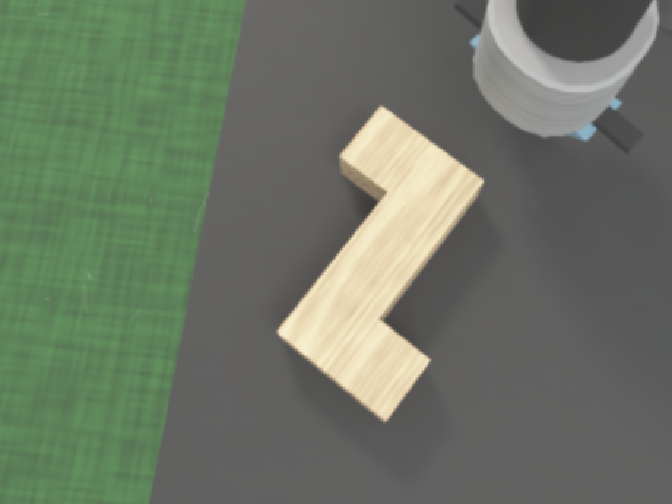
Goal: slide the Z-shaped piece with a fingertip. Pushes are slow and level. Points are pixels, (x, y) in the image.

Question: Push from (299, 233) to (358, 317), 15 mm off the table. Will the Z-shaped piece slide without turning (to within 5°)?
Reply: No.
